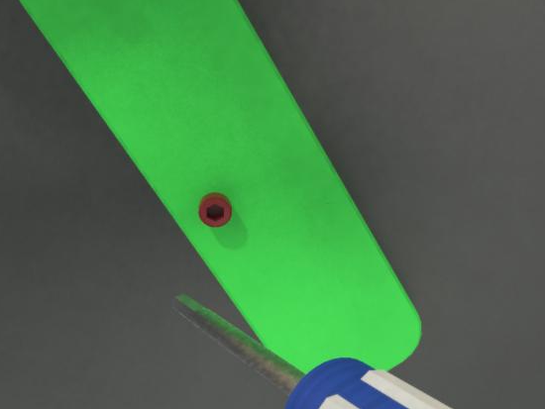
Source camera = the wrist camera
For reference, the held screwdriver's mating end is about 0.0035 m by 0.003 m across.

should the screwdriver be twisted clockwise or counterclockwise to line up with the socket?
counterclockwise
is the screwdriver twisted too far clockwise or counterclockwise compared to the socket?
clockwise
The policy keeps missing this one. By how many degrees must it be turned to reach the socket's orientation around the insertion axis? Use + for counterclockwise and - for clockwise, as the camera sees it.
19°
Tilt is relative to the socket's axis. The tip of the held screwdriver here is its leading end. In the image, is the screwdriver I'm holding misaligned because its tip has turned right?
No
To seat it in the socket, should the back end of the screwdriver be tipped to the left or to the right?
left
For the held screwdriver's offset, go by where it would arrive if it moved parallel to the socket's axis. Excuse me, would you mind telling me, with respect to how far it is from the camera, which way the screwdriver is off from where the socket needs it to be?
Too far from the camera
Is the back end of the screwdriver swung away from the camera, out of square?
No
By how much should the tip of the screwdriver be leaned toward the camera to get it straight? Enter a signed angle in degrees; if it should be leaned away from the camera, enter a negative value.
6°
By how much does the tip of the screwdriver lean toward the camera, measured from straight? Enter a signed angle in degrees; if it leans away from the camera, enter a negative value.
-6°
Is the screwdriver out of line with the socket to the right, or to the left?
left
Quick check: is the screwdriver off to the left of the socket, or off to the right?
It's off to the left.
